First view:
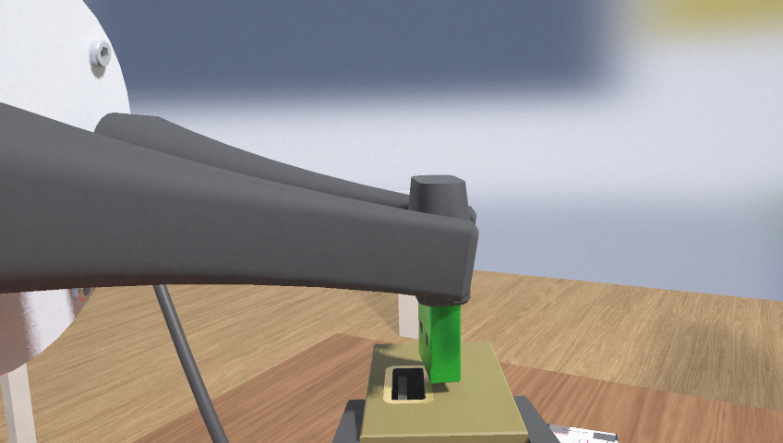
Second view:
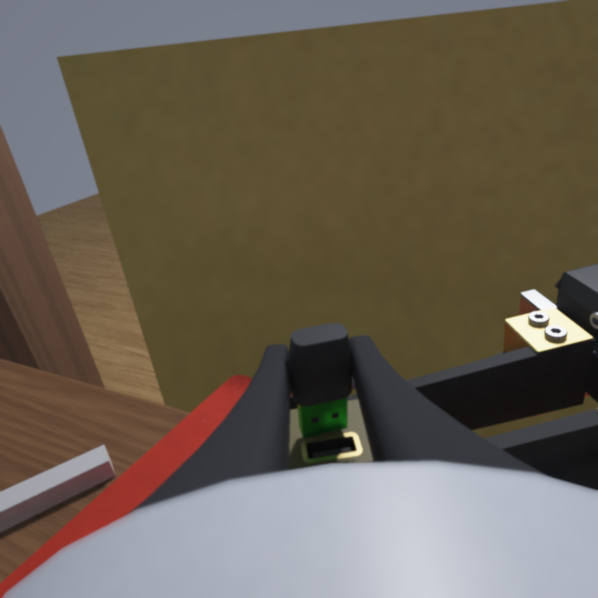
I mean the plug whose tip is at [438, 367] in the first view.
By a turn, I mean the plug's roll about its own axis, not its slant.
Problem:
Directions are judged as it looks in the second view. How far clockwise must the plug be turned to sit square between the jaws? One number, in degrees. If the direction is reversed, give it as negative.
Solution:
13
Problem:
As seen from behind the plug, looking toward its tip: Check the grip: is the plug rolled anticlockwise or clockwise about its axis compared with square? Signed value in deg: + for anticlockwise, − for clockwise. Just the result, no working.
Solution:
13
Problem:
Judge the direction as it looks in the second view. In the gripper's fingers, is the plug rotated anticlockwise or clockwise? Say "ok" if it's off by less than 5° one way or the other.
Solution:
anticlockwise
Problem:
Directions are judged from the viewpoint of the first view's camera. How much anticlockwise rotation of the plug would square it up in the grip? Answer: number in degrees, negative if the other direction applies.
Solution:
-13
